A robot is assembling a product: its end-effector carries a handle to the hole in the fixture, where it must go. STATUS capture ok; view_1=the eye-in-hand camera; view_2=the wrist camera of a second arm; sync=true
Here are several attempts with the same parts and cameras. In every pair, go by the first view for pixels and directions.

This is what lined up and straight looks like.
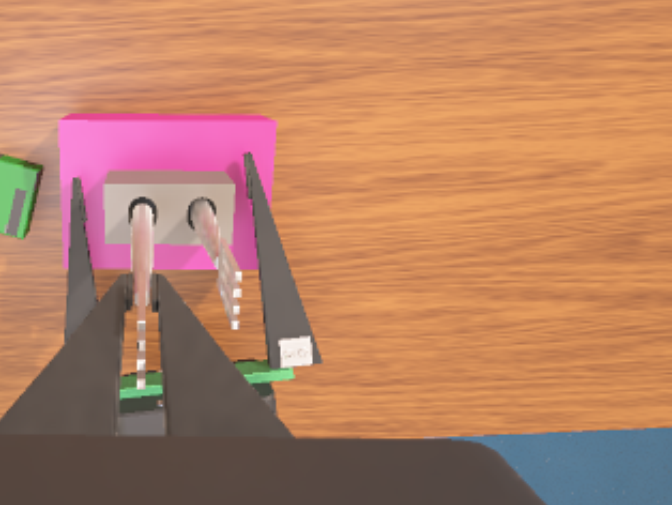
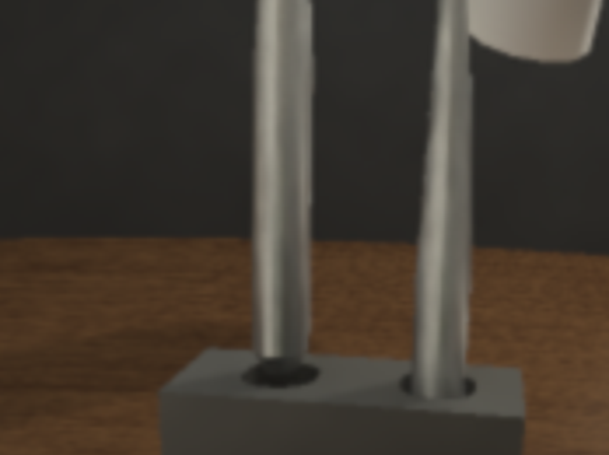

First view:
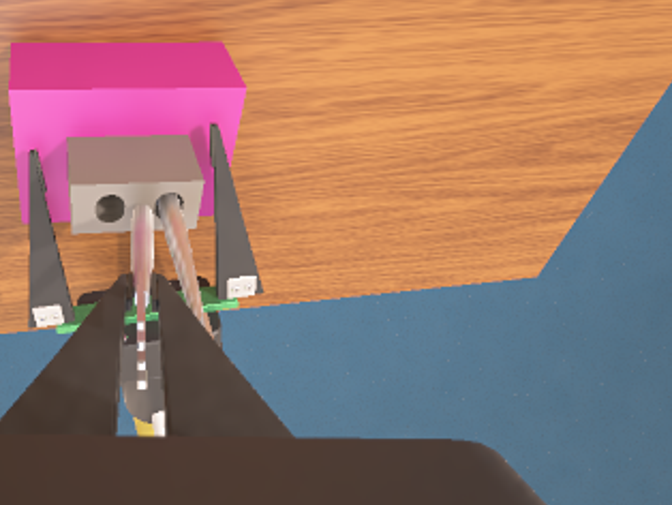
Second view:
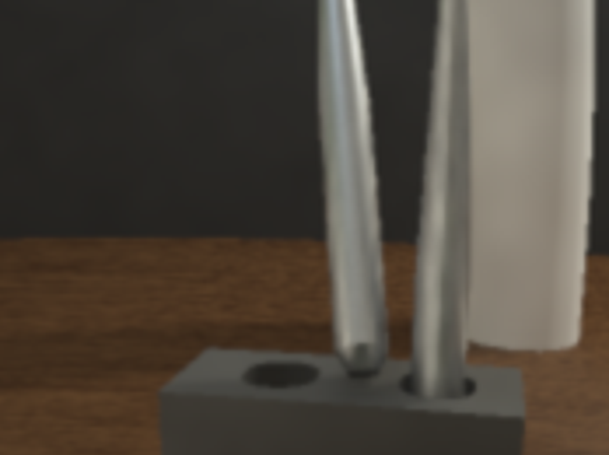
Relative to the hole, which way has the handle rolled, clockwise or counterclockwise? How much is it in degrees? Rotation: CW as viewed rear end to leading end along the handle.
Counterclockwise, 3°
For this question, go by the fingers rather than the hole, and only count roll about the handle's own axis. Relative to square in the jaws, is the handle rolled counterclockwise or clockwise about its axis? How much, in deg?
Counterclockwise, 2°
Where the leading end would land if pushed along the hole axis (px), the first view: (141, 212)

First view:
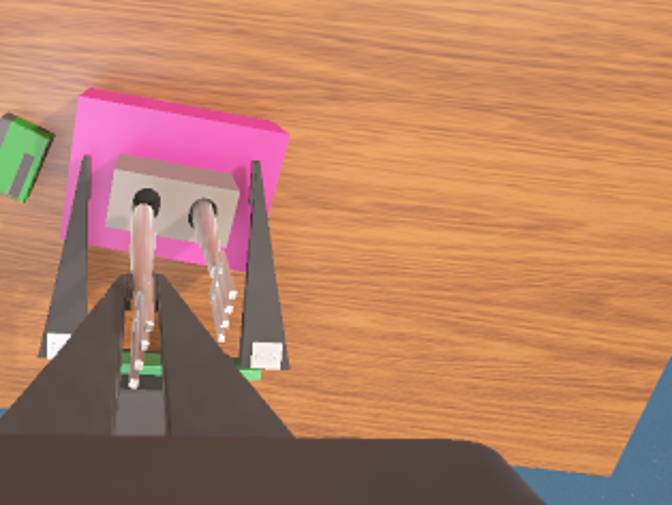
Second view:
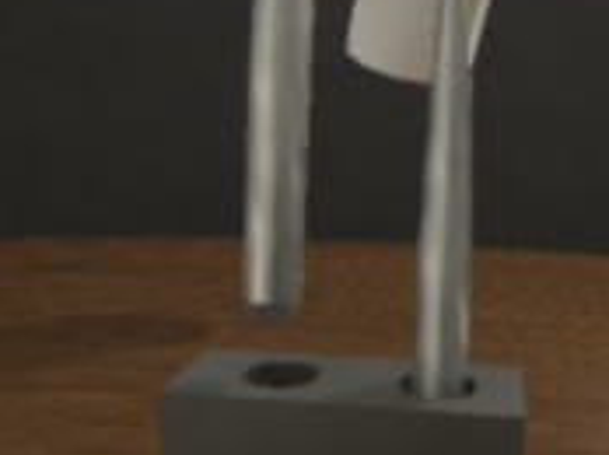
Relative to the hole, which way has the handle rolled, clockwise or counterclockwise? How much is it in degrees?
Clockwise, 3°
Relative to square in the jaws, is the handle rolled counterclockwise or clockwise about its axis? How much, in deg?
Clockwise, 13°
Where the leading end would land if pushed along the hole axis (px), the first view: (143, 208)

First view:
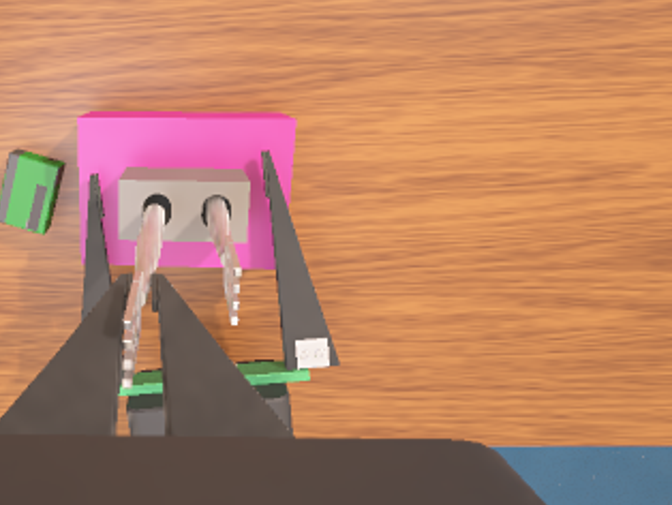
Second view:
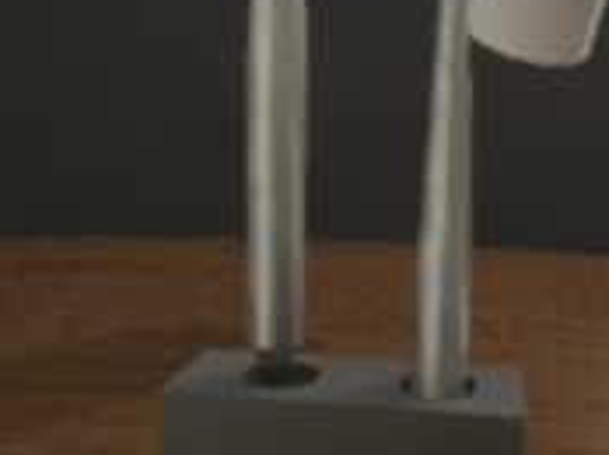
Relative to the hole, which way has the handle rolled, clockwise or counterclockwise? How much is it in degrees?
0°
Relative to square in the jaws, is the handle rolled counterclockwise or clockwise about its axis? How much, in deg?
0°
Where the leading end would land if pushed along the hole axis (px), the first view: (155, 214)

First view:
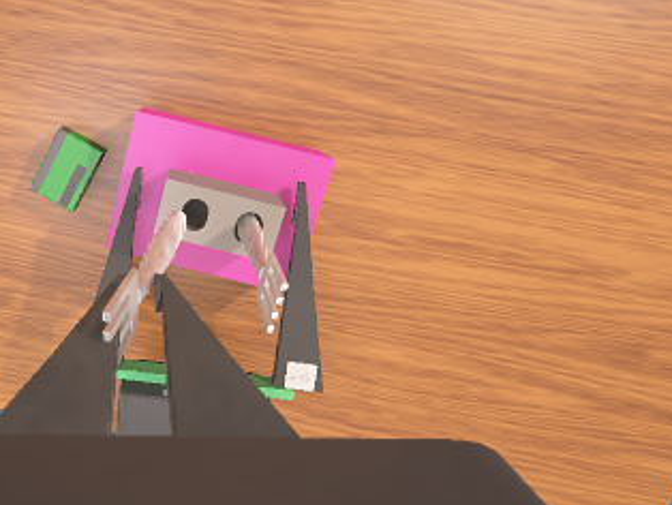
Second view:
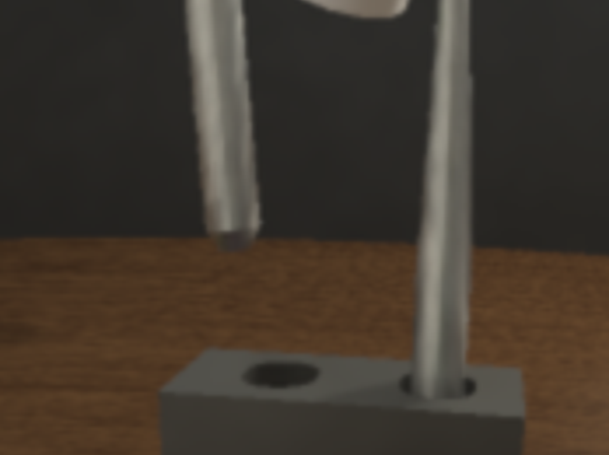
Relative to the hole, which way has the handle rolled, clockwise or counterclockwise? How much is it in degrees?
Counterclockwise, 13°
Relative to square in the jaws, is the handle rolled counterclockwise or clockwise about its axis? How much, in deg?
0°
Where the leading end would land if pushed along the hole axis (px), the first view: (178, 211)
